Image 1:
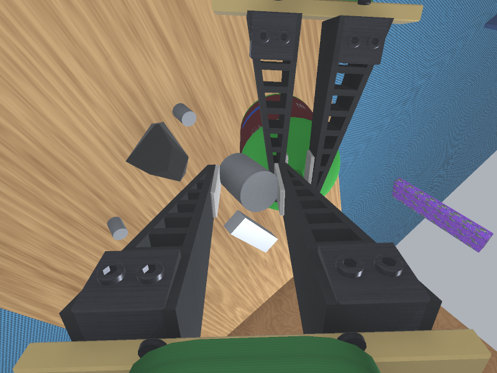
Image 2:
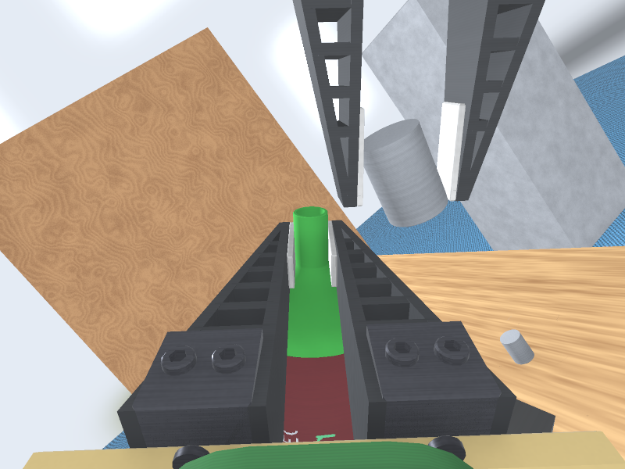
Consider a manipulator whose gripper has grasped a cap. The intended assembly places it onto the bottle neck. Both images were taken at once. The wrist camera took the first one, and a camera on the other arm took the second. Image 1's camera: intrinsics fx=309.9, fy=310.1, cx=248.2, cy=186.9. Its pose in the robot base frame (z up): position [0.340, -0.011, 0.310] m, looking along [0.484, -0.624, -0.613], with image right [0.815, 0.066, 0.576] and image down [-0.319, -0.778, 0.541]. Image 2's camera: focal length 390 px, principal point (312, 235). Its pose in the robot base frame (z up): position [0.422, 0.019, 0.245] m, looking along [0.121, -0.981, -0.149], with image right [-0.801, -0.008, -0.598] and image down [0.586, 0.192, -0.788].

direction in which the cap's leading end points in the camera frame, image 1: [-0.44, -0.38, 0.81]
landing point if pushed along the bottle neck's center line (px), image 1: (235, 167)
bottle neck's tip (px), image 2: (310, 211)
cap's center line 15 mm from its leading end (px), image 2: (398, 164)
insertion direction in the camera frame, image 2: [0.03, 0.93, 0.38]
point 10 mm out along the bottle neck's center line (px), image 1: (301, 205)
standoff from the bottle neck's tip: 3.8 mm
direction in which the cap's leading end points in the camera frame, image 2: [0.45, 0.80, 0.39]
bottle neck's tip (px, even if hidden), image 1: (298, 194)
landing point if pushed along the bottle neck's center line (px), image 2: (416, 222)
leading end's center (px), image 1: (235, 171)
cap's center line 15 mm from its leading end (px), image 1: (250, 183)
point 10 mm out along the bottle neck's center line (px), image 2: (309, 181)
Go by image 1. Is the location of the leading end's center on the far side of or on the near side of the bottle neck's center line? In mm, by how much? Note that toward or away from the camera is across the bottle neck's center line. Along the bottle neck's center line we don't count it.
19.6 mm to the near side
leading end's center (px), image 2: (417, 209)
